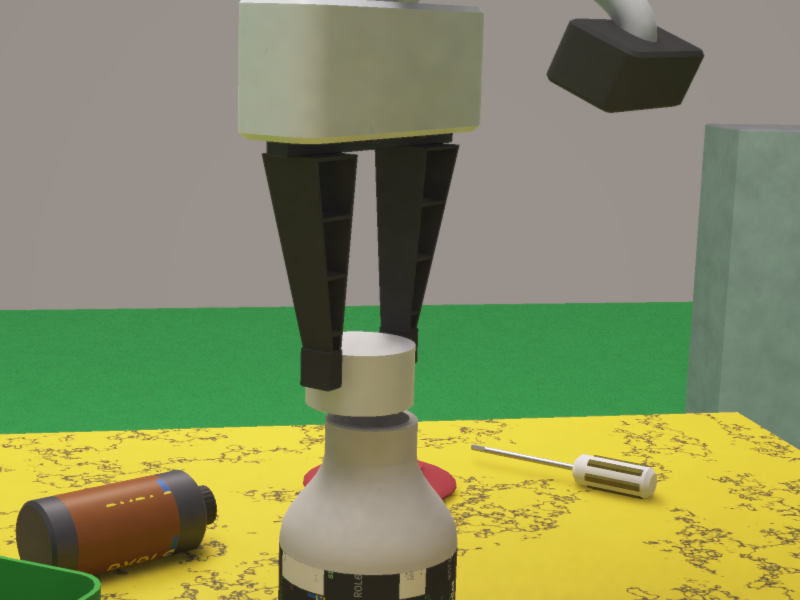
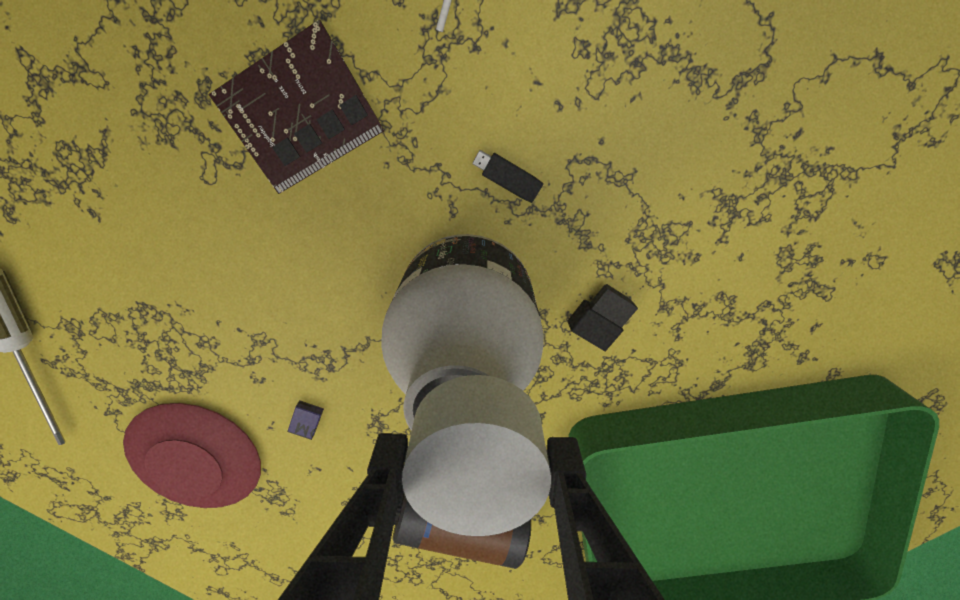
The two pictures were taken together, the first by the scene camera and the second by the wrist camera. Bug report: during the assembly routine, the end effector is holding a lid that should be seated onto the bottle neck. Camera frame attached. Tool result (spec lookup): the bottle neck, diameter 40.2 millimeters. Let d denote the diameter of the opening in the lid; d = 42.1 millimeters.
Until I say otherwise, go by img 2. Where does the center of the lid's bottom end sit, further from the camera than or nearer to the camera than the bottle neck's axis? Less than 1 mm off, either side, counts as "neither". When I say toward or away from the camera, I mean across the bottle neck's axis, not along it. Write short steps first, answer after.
Img 2: leading end at (477, 428), bottle neck at (456, 412)
Img 1: leading end at (359, 401), bottle neck at (371, 416)
Let g be the gap along the axis, d the offset away from img 2's camera, and s the offset to the right in img 2
s ≈ 8.2 mm
In img 2 it looks 5.2 mm out along the axis: 0.61 g + 0.79 d - 0.03 s = 5.2
In img 1 it looks 6.2 mm out along the axis: 0.96 g + 0.16 d - 0.22 s = 6.2
Solving: g = 8.3 mm, d = 0.5 mm
Answer: neither
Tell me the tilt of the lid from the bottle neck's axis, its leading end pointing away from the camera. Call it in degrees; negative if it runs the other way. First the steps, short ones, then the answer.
If it were straight, the lid would be seen about 39° from end-on
It's seen about 39° from end-on
Its back end leans 39 - 39 = 0°
Answer: 0
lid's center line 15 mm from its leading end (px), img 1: (360, 367)
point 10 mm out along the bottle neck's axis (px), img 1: (372, 394)
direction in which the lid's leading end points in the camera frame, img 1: [-0.03, 0.98, 0.19]
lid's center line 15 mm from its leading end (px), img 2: (476, 458)
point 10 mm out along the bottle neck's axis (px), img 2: (454, 429)
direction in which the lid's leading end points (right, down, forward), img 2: [0.01, -0.40, 0.92]
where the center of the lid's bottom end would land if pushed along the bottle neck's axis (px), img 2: (477, 414)
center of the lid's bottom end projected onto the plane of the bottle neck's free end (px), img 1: (359, 420)
